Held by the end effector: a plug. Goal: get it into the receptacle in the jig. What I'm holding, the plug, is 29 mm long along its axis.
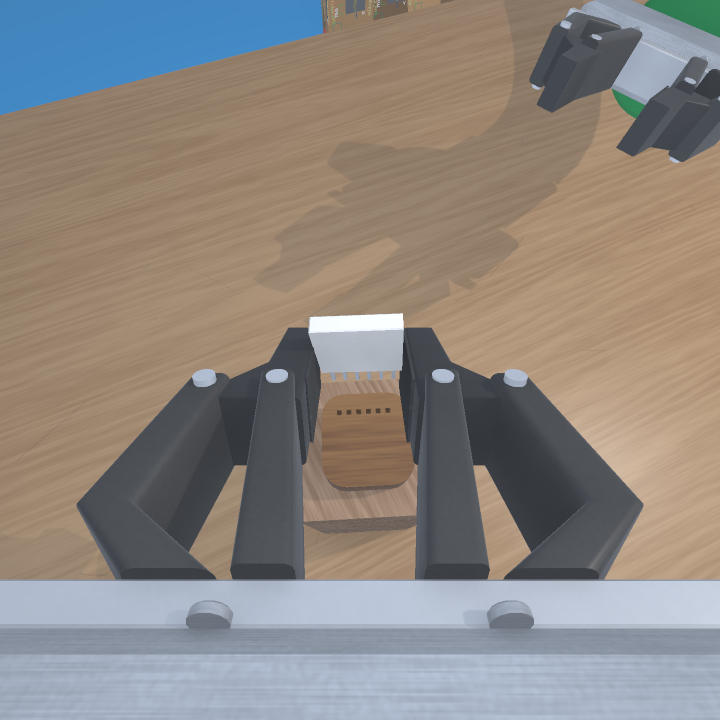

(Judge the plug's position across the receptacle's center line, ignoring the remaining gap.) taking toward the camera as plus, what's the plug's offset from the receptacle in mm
-0.7 mm

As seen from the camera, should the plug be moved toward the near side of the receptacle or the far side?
near

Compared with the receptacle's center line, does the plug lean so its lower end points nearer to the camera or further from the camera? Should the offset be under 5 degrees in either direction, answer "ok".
ok

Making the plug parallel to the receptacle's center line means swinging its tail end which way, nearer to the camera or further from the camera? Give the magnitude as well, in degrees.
Nearer, 4 degrees

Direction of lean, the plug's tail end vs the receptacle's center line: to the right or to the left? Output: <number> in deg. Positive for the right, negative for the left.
-4

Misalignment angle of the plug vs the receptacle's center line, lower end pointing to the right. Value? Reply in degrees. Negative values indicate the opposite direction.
4

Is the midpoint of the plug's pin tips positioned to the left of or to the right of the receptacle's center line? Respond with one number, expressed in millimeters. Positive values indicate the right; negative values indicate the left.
-0.2

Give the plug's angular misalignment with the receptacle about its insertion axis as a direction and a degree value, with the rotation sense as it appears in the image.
clockwise 3 deg

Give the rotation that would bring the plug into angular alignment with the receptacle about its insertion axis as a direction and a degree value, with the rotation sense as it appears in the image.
anticlockwise 3 deg
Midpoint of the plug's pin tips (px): (363, 378)
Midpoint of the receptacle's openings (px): (363, 411)
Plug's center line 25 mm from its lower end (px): (357, 332)
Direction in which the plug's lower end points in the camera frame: [0.07, 0.48, 0.88]
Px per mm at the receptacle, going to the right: 2.8
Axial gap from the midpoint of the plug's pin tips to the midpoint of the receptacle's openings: 30.1 mm
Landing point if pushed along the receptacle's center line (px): (362, 409)
